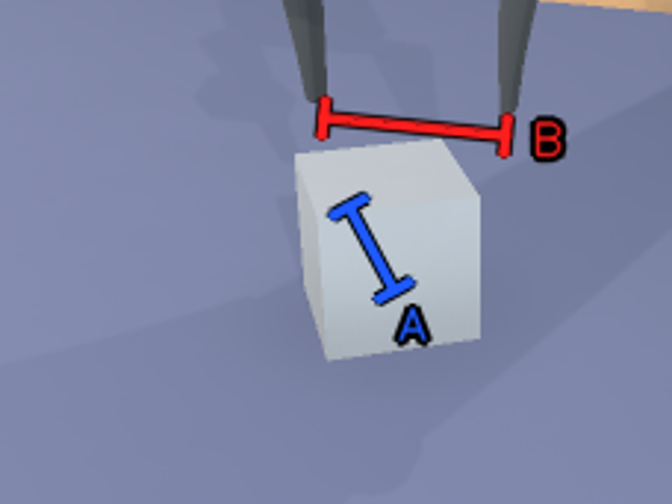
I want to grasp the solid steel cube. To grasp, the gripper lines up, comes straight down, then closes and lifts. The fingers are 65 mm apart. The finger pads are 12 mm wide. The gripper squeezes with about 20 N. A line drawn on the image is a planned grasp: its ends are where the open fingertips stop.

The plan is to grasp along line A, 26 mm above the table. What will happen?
It's held firmly, and lifts cleanly.
